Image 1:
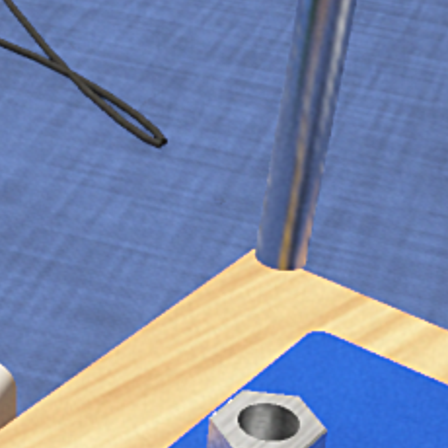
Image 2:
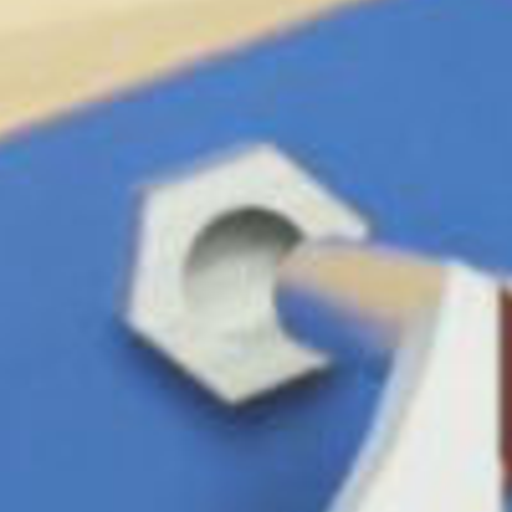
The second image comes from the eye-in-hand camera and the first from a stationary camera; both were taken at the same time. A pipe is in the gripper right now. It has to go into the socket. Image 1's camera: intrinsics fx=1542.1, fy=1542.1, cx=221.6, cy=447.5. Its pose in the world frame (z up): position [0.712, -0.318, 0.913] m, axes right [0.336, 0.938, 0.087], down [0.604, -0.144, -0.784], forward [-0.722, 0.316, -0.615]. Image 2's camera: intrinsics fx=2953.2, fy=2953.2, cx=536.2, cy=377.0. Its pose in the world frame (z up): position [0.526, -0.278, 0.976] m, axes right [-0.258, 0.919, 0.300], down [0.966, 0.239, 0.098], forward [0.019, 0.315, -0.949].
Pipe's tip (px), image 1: (280, 257)
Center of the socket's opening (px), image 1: (268, 421)
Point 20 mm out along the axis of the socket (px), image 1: (282, 321)
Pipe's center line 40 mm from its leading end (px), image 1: (326, 5)
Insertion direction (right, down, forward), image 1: [-0.09, 0.78, 0.62]
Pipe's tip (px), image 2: (331, 295)
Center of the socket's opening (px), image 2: (251, 275)
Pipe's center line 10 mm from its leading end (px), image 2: (378, 309)
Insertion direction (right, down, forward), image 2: [-0.30, -0.10, 0.95]
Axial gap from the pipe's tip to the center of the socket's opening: 32 mm
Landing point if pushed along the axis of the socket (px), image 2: (232, 265)
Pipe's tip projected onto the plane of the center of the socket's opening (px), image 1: (259, 422)
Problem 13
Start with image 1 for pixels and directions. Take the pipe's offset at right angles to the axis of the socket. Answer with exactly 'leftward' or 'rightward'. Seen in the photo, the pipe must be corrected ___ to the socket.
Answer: rightward
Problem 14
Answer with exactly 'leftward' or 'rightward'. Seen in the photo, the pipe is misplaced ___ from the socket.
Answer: leftward
